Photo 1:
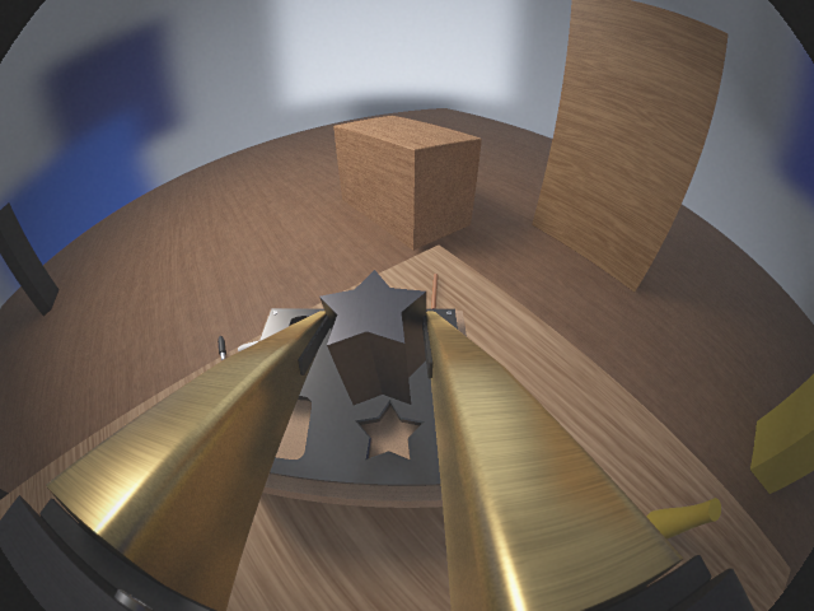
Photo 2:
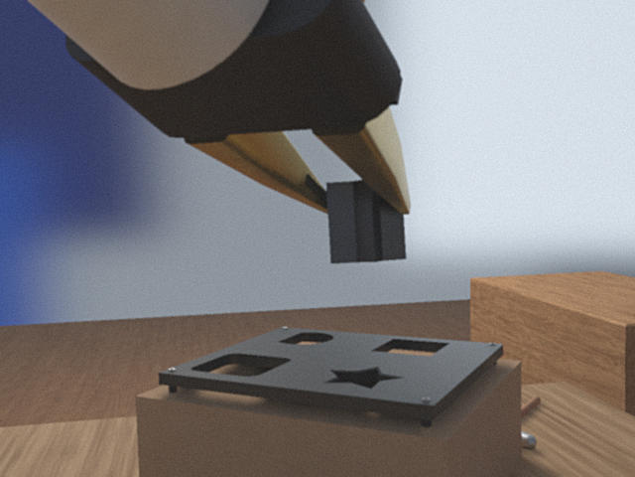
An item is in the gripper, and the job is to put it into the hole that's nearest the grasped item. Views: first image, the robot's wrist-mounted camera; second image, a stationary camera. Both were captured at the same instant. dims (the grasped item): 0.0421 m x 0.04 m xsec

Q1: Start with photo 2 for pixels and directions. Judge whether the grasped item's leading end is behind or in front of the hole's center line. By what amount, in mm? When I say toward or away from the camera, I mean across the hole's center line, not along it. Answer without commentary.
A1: behind, 8 mm

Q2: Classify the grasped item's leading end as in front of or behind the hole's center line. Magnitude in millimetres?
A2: behind, 8 mm

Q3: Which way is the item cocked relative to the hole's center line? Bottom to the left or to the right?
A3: right

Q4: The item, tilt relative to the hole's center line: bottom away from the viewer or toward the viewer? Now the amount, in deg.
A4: toward, 4 degrees

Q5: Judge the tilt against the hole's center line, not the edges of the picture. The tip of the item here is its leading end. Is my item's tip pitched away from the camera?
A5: No.

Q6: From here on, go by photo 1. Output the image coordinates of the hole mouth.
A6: (389, 432)

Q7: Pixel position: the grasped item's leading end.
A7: (383, 372)

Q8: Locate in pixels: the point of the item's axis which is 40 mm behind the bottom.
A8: (371, 313)

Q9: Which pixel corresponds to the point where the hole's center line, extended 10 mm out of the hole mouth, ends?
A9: (388, 427)

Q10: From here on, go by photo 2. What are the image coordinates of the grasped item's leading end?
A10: (366, 261)

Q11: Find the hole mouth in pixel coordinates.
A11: (361, 376)

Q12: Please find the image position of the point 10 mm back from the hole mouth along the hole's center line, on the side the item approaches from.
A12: (360, 358)

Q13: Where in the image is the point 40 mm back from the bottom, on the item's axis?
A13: (362, 188)

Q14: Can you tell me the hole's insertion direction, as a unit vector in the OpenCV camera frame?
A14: [0.03, 1.00, 0.07]

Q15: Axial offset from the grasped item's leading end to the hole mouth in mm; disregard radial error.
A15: 62 mm

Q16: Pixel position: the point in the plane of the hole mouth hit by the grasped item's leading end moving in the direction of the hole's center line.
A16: (368, 372)

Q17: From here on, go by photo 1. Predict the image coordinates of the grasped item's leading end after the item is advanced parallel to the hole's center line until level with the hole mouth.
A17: (390, 419)
